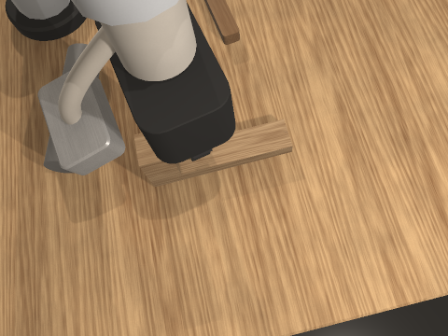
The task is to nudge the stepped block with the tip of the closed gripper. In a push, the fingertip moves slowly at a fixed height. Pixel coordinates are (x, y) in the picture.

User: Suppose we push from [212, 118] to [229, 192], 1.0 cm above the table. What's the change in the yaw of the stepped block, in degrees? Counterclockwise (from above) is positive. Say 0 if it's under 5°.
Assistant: -55
